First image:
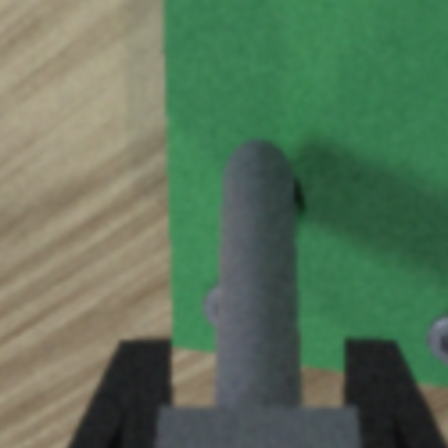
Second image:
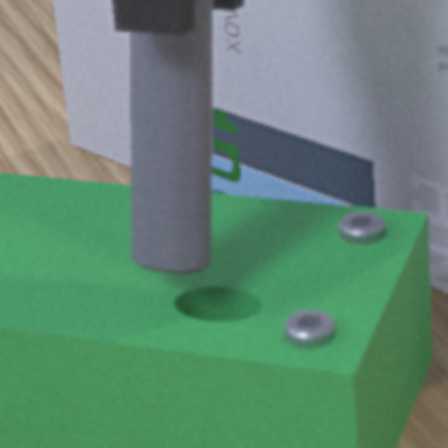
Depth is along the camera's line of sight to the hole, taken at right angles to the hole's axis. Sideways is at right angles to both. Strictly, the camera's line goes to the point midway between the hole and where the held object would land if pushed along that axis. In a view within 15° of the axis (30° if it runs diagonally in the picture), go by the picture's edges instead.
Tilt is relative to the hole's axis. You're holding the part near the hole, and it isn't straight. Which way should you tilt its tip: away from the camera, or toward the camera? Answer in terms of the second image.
away
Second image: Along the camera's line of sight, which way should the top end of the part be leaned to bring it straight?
Toward the camera
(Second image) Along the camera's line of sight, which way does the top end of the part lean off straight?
Away from the camera
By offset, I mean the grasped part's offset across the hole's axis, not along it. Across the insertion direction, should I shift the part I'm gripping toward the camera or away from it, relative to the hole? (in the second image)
I should shift it toward the camera.
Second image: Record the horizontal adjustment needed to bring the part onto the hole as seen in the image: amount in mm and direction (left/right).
4 mm right
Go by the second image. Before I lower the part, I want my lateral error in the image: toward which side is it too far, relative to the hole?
The left.
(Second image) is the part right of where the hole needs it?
no
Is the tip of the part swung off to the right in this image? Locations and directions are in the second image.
No.
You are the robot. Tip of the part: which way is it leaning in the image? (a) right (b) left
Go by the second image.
b
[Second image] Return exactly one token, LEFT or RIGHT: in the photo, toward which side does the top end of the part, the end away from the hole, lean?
RIGHT
